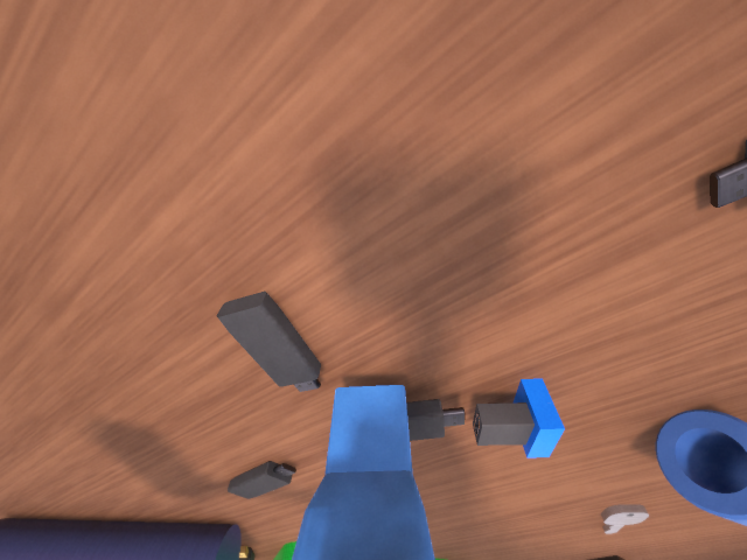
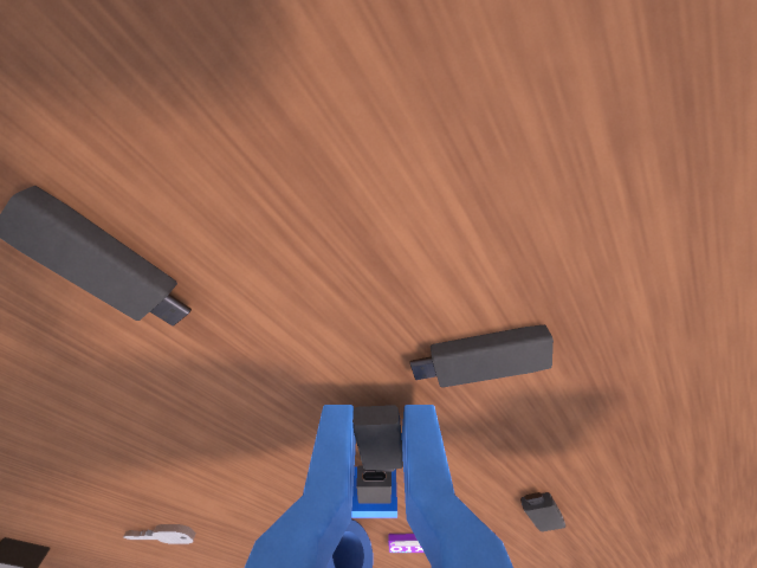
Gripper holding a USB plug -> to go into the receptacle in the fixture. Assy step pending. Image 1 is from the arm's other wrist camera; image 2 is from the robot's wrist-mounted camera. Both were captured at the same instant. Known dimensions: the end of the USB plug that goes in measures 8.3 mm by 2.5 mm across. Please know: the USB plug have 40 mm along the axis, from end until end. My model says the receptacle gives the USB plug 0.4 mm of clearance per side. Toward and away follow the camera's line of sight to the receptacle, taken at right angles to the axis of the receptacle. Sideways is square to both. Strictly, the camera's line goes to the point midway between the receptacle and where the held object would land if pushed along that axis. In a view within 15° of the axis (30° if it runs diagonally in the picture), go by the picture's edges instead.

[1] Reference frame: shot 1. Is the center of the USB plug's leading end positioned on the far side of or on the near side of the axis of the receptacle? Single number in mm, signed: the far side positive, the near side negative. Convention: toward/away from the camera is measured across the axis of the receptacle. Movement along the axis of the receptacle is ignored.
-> -3

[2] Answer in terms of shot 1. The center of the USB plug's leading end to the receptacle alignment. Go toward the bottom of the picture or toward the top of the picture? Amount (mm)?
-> 3 mm down

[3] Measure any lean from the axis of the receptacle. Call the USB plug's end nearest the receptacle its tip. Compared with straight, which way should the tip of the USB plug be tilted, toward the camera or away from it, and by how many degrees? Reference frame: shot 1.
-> Away from the camera, 3°

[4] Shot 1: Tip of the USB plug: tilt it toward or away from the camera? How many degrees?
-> Away, 3°
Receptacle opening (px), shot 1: (477, 424)
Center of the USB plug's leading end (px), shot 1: (464, 415)
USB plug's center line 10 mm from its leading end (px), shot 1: (433, 419)
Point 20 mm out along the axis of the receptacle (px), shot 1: (416, 425)
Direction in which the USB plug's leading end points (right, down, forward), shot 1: [0.99, -0.14, -0.07]
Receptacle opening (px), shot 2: (374, 476)
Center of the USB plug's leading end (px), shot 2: (384, 468)
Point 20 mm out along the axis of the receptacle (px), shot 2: (373, 450)
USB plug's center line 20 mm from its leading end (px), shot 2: (380, 444)
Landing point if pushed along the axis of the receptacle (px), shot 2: (384, 473)
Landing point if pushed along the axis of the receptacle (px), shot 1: (477, 415)

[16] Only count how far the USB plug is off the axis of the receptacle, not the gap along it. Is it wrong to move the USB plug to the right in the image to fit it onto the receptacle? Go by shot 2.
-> Yes

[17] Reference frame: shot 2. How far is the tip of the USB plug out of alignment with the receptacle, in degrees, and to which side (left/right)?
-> 4 degrees, right
